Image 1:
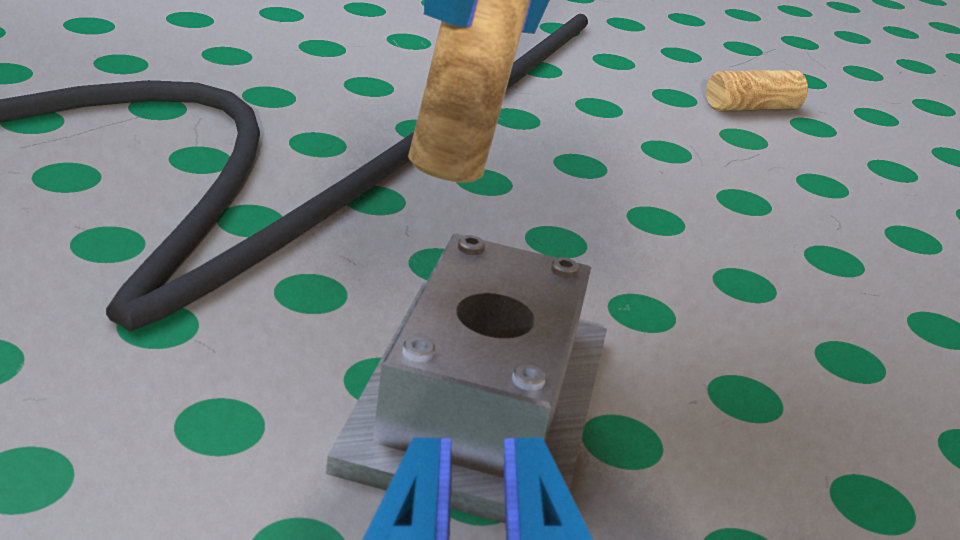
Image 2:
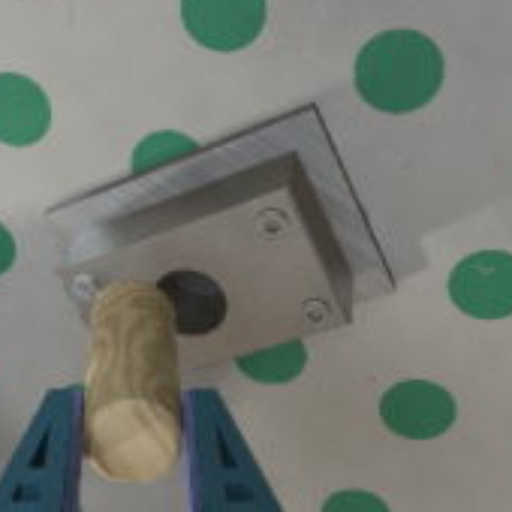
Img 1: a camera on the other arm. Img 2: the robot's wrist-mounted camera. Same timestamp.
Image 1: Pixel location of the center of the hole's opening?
[495, 315]
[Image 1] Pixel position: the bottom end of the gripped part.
[444, 171]
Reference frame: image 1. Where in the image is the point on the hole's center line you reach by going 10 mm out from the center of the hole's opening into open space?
[503, 273]
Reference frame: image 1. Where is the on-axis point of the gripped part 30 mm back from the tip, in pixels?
[484, 16]
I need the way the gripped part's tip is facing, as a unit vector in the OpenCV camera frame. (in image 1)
[-0.25, 0.91, 0.33]
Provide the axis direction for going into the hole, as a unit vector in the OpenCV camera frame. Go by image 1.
[-0.14, 0.84, 0.52]
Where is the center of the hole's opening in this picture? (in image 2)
[188, 303]
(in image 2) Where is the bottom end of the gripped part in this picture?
[132, 313]
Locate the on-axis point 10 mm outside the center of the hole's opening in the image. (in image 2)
[180, 329]
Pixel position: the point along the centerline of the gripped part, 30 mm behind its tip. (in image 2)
[132, 414]
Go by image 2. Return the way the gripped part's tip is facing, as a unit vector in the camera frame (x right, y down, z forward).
[0.00, -0.44, 0.90]
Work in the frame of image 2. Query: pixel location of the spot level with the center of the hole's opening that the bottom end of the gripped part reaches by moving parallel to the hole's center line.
[164, 241]
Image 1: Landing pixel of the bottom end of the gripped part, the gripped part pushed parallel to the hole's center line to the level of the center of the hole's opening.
[427, 293]
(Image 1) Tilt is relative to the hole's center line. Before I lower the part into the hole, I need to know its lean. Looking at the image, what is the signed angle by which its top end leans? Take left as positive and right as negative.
-6°
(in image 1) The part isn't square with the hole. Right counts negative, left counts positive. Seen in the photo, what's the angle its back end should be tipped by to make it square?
6°
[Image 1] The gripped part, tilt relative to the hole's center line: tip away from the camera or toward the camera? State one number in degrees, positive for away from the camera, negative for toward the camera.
-12
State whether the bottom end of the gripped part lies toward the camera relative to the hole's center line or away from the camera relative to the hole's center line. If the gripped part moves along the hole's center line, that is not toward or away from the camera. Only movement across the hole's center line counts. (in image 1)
away
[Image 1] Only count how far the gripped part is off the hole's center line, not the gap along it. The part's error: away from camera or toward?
Away from the camera.
